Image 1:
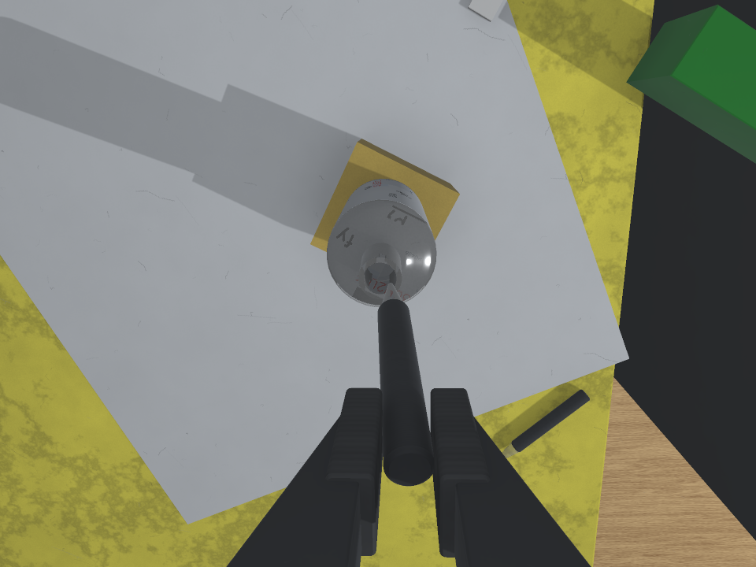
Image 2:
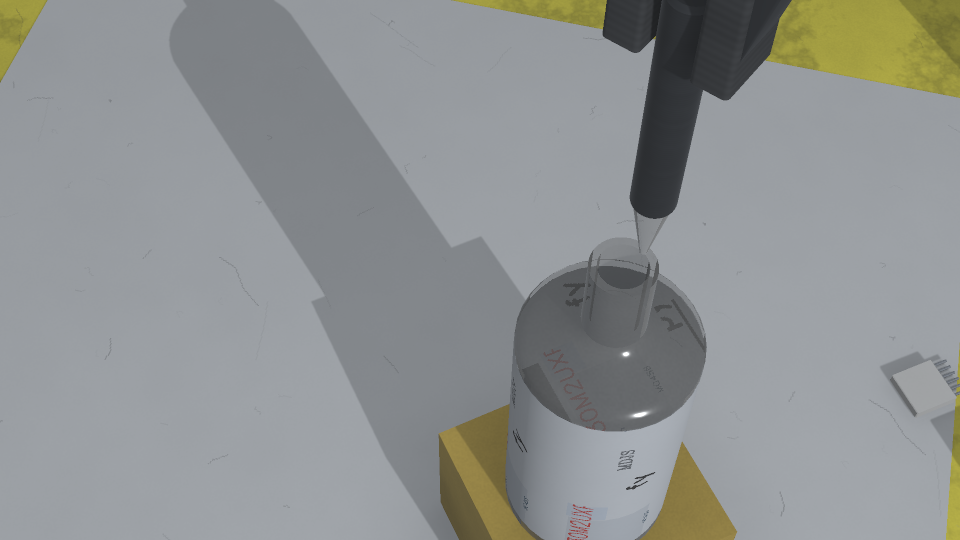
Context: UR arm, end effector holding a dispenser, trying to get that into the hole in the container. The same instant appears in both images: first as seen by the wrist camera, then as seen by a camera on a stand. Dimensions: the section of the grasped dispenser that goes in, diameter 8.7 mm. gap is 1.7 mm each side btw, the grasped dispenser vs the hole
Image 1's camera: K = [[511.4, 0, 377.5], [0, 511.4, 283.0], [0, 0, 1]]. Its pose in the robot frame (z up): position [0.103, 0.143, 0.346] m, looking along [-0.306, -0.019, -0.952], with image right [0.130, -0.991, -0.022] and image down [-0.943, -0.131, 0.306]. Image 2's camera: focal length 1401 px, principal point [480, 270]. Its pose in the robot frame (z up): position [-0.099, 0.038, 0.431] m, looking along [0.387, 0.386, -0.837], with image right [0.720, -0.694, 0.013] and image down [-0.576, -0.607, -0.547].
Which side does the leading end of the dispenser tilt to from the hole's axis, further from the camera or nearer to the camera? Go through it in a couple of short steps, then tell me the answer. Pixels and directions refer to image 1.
Leading end at [390, 285]
50 mm back along its center line: [398, 359]
If it were straight, that would be at [390, 345]
The difference has a component of 14.7 px further from the camera
At about 3.53 px/mm, that's 14.7 / 3.53 = 4.2 mm
Its tail end leans asin(4.2 / 50) = 5° that way, so its leading end points nearer to the camera
Answer: Nearer
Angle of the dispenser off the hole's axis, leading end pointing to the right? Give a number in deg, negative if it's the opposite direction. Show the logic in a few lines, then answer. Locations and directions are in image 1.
Leading end at [390, 285]
50 mm back along its center line: [398, 359]
If it were straight, that would be at [390, 345]
The difference has a component of 8.1 px to the right
At about 3.88 px/mm, that's 8.1 / 3.88 = 2.1 mm
Its tail end leans asin(2.1 / 50) = 2° that way, so its leading end points to the left
Answer: -2
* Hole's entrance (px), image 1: [380, 278]
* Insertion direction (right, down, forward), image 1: [0.02, -0.31, 0.95]
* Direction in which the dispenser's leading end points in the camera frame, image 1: [-0.02, -0.39, 0.92]
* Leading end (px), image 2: [643, 251]
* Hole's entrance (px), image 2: [623, 266]
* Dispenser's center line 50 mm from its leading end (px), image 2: [668, 123]
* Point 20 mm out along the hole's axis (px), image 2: [632, 215]
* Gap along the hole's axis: 9.2 mm
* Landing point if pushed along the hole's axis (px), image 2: [638, 273]
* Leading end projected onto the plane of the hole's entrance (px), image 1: [390, 277]
